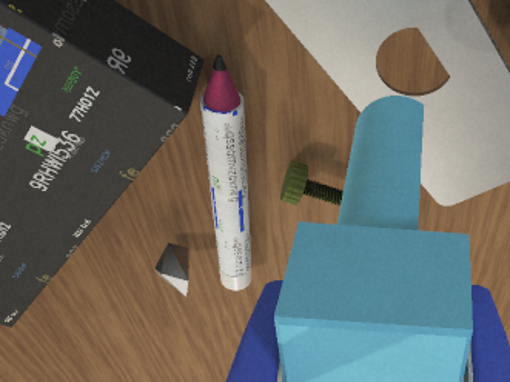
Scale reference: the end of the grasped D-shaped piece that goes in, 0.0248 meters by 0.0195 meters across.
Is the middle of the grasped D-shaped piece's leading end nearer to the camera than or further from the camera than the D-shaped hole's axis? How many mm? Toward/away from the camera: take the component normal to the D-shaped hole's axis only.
further, 3.4 mm
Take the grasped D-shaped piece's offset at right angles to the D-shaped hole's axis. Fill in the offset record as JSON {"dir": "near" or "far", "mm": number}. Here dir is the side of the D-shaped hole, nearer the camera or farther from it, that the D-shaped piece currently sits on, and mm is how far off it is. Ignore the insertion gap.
{"dir": "far", "mm": 3.4}
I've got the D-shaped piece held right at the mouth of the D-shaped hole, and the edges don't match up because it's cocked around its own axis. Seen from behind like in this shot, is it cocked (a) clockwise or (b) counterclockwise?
a
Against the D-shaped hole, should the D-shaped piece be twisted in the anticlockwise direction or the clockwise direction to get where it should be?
anticlockwise
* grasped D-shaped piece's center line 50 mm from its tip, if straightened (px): (397, 269)
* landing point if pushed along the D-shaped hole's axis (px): (397, 72)
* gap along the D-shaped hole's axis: 29.4 mm
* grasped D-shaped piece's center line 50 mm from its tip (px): (386, 247)
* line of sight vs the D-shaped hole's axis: 35°
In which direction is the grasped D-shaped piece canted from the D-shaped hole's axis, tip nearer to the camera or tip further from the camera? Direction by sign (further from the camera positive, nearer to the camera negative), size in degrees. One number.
9
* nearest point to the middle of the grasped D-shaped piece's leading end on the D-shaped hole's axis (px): (416, 124)
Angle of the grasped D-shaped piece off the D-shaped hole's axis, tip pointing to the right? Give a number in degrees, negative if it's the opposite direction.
3
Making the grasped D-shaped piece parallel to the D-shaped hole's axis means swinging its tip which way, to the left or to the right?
left
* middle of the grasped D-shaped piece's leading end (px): (397, 134)
